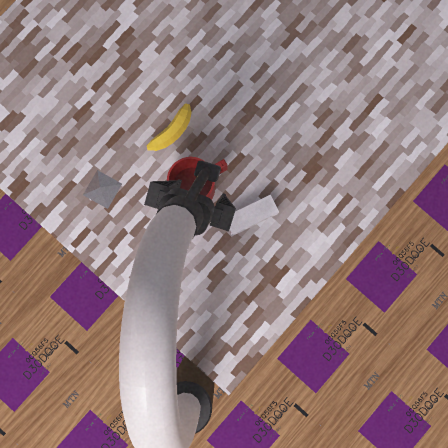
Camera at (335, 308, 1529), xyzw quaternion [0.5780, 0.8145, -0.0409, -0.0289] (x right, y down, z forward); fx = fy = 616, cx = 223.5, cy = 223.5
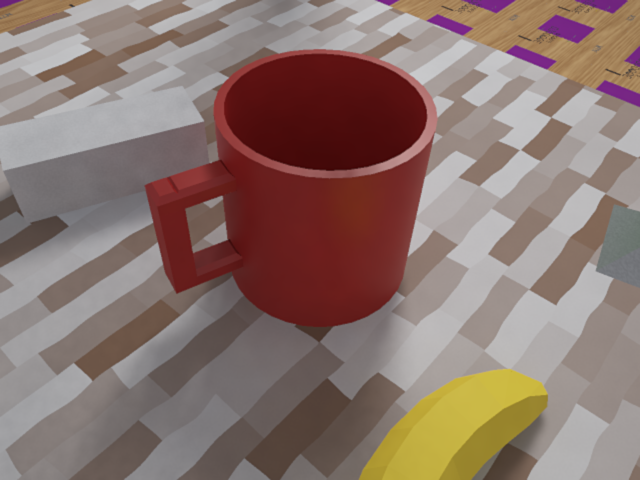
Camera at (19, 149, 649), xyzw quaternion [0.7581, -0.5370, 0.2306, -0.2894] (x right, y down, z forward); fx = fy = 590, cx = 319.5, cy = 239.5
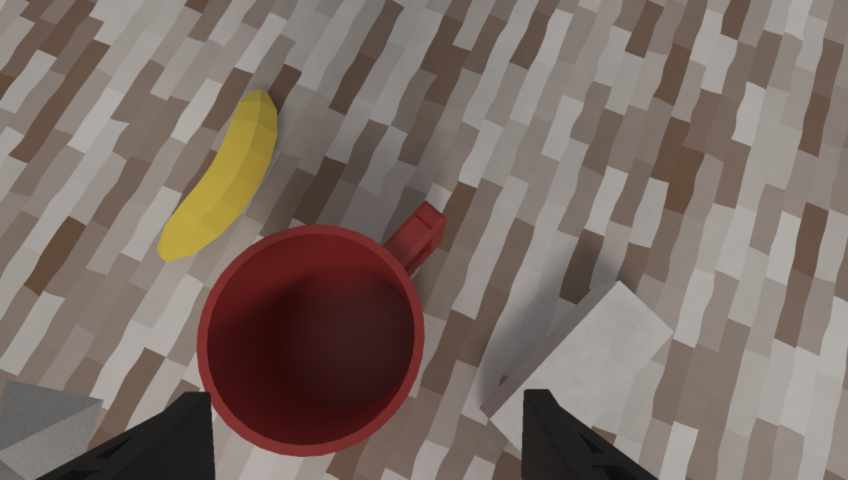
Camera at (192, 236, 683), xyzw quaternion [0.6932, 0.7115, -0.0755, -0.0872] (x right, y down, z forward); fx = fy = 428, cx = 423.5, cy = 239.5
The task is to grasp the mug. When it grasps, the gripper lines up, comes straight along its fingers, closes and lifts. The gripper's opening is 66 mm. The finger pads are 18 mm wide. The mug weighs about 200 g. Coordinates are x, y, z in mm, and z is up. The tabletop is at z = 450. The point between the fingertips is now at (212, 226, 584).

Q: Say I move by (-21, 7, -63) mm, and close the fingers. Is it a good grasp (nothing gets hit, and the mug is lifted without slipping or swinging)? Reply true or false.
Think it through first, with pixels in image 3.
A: Open fingertips: (318, 337) and (496, 336)
Their height above the table: 70 mm
Way in: clear.
The fingers overlap it by 13 mm from their tips.
Width at the pads: 6 mm
Once gripped, the pads press on it about 10° from head-on.
Weight: about 200 g
Center of mass: (344, 325)
The pads can hold that.
Answer: true

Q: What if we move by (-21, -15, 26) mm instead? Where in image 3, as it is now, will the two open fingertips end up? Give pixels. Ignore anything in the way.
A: (65, 331) and (466, 329)

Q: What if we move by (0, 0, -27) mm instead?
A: (259, 414) and (498, 412)

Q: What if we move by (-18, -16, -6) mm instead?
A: (169, 348) and (448, 347)

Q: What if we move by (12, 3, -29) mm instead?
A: (269, 459) and (509, 456)

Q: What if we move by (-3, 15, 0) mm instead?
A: (287, 424) and (591, 421)

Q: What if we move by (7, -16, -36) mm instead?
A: (211, 433) and (438, 431)

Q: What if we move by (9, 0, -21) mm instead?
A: (247, 454) and (502, 451)

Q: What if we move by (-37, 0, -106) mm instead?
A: (327, 302) and (465, 302)
